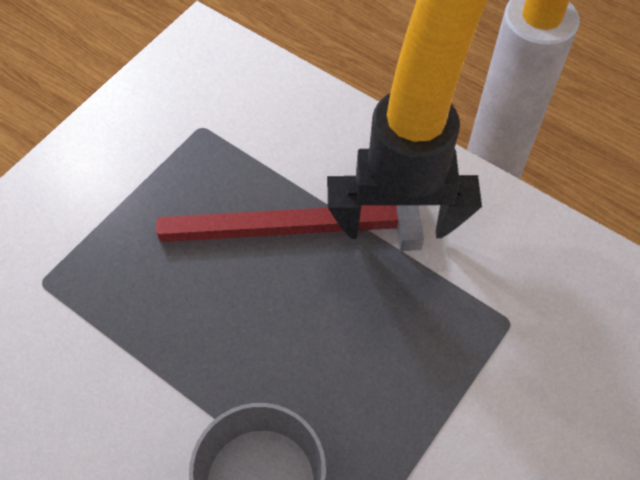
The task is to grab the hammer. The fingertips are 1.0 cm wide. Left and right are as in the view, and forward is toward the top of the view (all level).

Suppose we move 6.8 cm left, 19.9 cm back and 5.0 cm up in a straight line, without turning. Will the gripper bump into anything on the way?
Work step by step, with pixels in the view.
Path of the gripper's tip: (396, 235) to (333, 404)
Height above the table: 0.8 cm to 5.8 cm
Nothing is in the way.
Answer: No.
